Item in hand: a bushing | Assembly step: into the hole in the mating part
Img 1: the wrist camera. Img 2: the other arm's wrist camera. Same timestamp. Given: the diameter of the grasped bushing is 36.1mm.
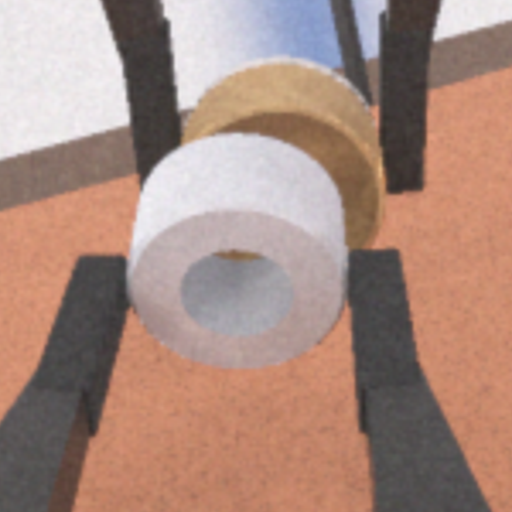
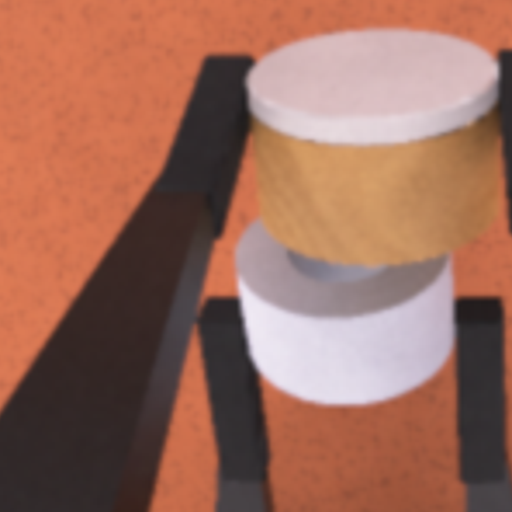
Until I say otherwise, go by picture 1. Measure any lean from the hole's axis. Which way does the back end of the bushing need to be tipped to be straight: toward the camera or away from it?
The back end needs to be tipped toward the camera.
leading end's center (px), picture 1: [240, 220]
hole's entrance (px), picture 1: [279, 203]
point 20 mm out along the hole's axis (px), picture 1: [277, 261]
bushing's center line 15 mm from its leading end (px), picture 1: [237, 274]
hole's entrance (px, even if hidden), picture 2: [380, 205]
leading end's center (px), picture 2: [342, 248]
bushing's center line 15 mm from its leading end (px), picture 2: [349, 316]
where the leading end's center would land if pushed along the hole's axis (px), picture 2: [339, 208]
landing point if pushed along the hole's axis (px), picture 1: [242, 199]
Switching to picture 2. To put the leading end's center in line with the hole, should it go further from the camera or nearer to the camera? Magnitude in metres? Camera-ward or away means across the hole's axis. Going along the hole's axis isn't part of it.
further, 0.0003 m
